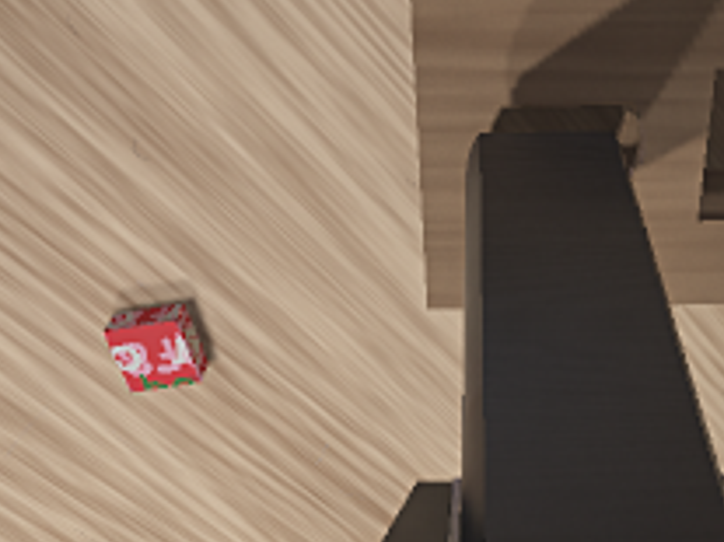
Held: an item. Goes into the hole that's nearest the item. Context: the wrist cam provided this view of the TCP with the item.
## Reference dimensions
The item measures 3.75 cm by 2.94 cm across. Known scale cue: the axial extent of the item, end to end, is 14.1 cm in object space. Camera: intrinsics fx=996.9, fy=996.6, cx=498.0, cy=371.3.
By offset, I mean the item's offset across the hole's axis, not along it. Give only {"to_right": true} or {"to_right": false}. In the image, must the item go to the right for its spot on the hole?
{"to_right": true}
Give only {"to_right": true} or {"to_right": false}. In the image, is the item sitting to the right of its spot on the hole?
{"to_right": false}
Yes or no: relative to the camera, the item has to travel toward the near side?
No
